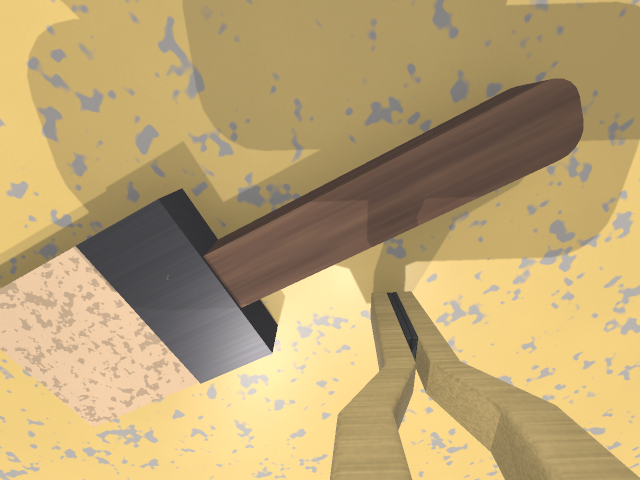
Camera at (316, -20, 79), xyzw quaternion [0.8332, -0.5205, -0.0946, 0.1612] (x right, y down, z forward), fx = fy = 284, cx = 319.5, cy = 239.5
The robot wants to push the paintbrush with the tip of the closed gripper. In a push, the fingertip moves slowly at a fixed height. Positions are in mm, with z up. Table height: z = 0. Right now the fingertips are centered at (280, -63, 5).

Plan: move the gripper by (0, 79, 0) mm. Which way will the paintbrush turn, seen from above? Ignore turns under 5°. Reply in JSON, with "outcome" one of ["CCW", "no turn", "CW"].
{"outcome": "CCW"}
